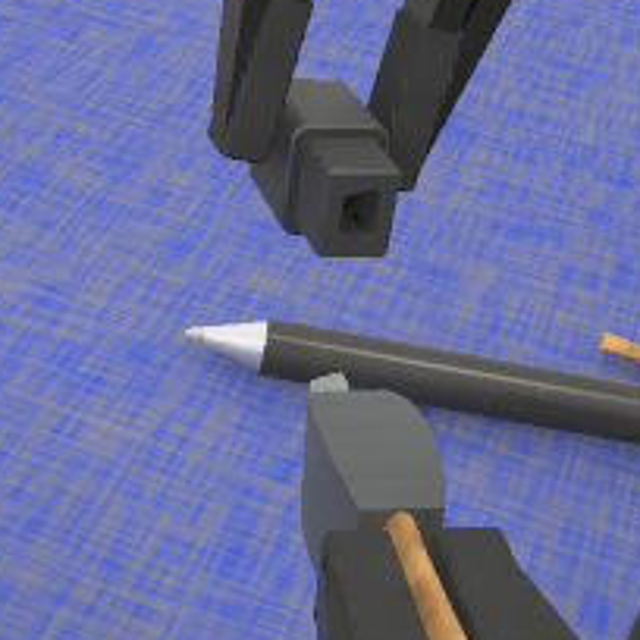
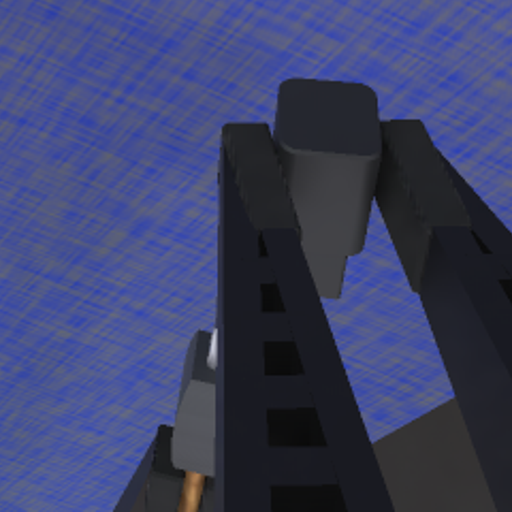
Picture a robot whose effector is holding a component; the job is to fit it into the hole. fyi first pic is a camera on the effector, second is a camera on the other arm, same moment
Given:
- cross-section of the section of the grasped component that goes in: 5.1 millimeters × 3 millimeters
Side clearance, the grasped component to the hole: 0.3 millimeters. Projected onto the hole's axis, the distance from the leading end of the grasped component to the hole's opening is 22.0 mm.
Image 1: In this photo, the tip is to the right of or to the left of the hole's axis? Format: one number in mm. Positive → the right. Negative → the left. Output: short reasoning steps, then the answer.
Tip at [324, 396], hole at [358, 214]
Gap along the axis ≈ 22.0 mm
Pushed straight in, it lands at [268, 293]
Its miss has a component of 82.3 px to the left
Scale that way ≈ 9.62 px/mm
Offset = 82.3 / 9.62 = 8.6 mm
Answer: -8.6
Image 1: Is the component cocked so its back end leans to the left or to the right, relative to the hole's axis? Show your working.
Tip at [324, 396]
30 mm back along its center line: [403, 571]
If it were straight, that would be at [427, 584]
The difference has a component of 26.1 px to the left
At about 12.74 px/mm, that's 26.1 / 12.74 = 2.0 mm
Its back end leans asin(2.0 / 30) = 4° that way, so its tip points to the right
Answer: Left
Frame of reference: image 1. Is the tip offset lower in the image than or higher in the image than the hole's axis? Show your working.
Tip at [324, 396], hole at [358, 214]
Gap along the axis ≈ 22.0 mm
Pushed straight in, it lands at [268, 293]
Its miss has a component of 76.6 px toward the bottom of the picture
Scale that way ≈ 8.96 px/mm
Offset = 76.6 / 8.96 = 8.5 mm
Answer: Lower
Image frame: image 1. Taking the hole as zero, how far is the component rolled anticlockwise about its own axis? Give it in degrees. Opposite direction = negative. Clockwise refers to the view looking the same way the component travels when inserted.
4
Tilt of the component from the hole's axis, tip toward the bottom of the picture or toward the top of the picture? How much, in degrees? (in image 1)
Down, 2 degrees
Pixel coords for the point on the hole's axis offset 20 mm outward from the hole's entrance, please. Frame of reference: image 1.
[420, 300]
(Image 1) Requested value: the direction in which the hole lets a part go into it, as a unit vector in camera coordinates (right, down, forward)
[-0.07, -0.46, 0.88]
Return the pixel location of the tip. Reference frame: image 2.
[226, 321]
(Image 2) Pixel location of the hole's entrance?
[305, 266]
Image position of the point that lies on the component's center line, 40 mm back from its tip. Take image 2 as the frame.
[190, 494]
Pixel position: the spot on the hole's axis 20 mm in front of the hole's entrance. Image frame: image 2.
[289, 372]
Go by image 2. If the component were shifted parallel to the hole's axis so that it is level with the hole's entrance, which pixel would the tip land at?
[237, 207]
